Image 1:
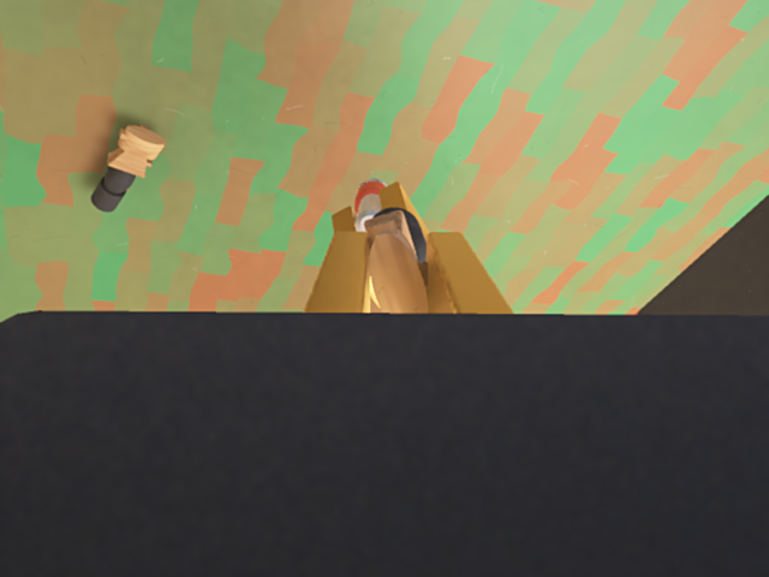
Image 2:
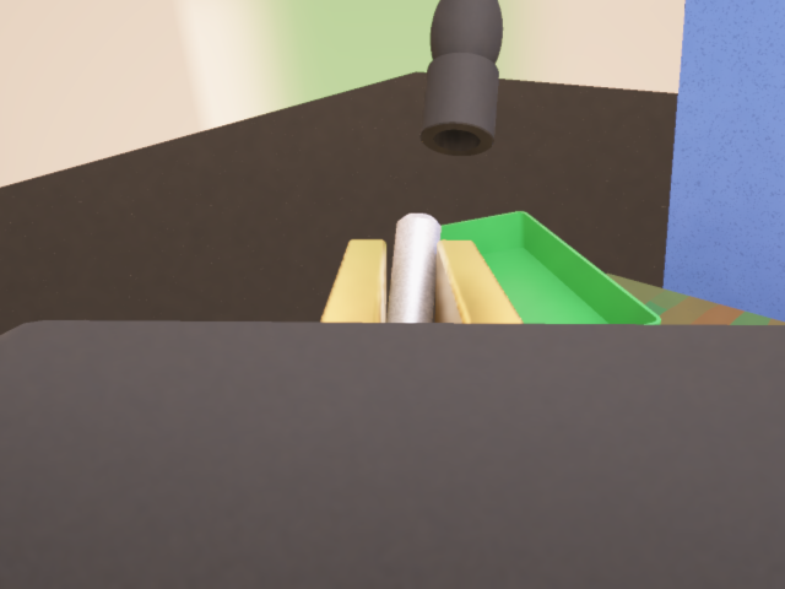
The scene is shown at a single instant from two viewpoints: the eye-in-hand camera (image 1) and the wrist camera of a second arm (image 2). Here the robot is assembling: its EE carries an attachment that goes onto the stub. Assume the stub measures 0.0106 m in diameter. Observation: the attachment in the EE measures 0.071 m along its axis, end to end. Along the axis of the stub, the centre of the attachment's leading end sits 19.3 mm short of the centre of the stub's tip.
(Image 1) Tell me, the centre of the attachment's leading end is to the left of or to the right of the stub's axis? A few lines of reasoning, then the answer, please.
Leading end at (393, 234), stub at (370, 225)
Gap along the axis ≈ 19.3 mm
Pushed straight on, it lands at (393, 225)
Its miss has a component of 22.9 px to the right
Scale that way ≈ 2.89 px/mm
Offset = 22.9 / 2.89 = 7.9 mm
Final answer: right
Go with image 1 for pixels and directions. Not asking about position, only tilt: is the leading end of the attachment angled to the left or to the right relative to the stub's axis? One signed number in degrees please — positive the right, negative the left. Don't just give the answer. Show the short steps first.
Leading end at (393, 234)
50 mm back along its center line: (397, 267)
If it were straight, that would be at (397, 267)
The difference has a component of 0.0 px to the right
At about 3.96 px/mm, that's 0.0 / 3.96 = 0.0 mm
Its back end leans asin(0.0 / 50) = 0° that way
Final answer: 0
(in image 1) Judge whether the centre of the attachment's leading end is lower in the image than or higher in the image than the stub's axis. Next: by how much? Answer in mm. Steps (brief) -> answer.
Leading end at (393, 234), stub at (370, 225)
Gap along the axis ≈ 19.3 mm
Pushed straight on, it lands at (393, 225)
Its miss has a component of 0.1 px toward the bottom of the picture
Scale that way ≈ 2.87 px/mm
Offset = 0.1 / 2.87 = 0.0 mm
Final answer: 0.0 mm
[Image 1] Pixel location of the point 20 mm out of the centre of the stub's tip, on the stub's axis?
(369, 235)
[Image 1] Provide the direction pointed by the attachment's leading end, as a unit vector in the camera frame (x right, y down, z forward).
[0.00, -0.24, 0.97]
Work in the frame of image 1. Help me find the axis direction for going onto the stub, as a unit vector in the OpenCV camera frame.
[0.00, -0.24, 0.97]
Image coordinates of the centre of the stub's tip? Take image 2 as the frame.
(419, 218)
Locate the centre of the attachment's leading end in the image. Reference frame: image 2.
(456, 140)
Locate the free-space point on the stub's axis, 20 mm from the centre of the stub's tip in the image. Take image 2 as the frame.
(427, 141)
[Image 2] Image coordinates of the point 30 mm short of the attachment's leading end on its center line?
(466, 30)
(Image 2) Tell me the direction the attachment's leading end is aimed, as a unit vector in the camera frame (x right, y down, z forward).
[-0.10, 0.96, -0.24]
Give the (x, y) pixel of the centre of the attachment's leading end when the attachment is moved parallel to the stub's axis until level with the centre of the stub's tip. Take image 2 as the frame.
(450, 215)
